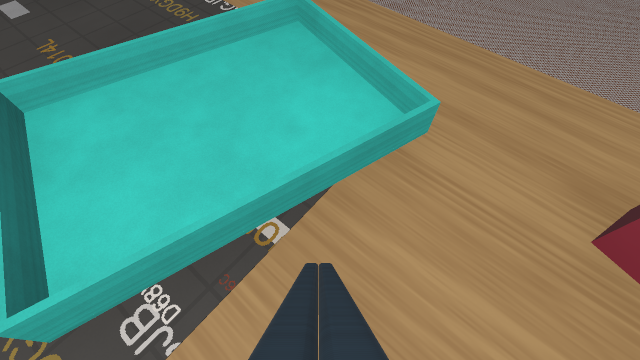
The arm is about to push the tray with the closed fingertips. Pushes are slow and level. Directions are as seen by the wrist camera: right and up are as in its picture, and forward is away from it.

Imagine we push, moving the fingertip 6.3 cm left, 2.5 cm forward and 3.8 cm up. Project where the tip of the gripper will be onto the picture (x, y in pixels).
(196, 183)

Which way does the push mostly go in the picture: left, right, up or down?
left

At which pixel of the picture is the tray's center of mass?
(217, 116)

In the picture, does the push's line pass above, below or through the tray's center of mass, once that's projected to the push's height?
Below it

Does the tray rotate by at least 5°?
Yes
